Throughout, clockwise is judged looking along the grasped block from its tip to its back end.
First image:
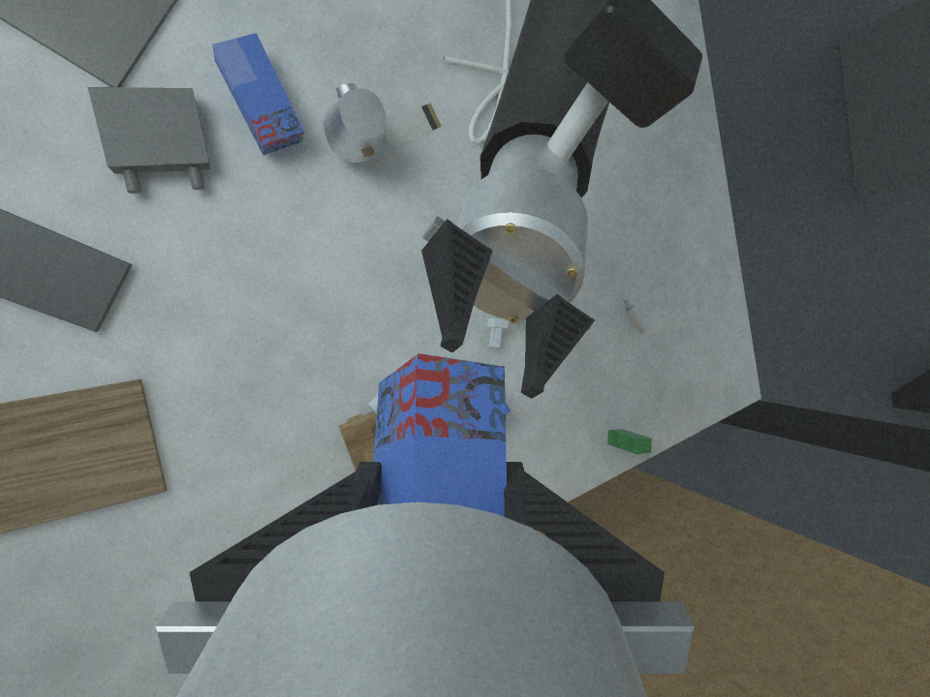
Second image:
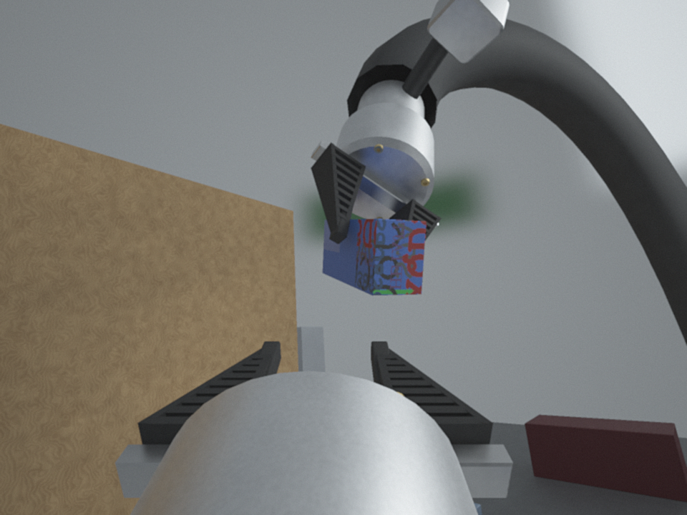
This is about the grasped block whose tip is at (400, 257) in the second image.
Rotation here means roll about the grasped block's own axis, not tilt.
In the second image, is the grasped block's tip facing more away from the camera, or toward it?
Toward
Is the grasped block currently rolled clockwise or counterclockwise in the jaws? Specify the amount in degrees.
Counterclockwise, 26°
